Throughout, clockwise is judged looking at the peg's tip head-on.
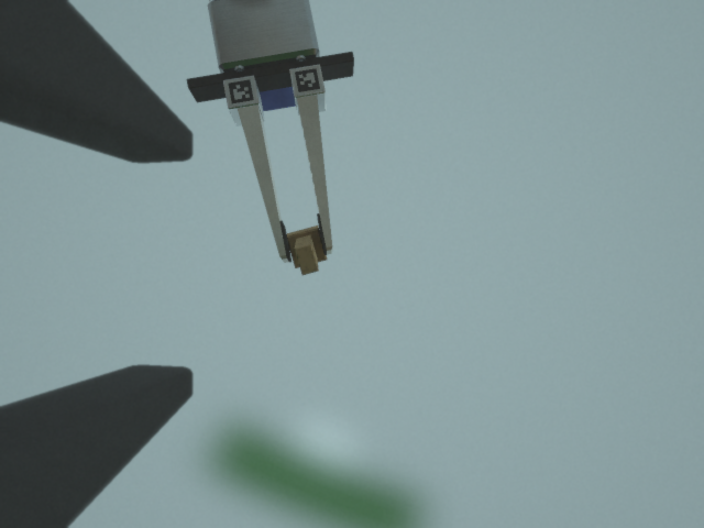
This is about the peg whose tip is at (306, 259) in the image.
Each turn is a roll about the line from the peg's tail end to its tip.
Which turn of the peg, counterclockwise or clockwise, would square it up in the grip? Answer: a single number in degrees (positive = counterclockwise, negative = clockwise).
-5
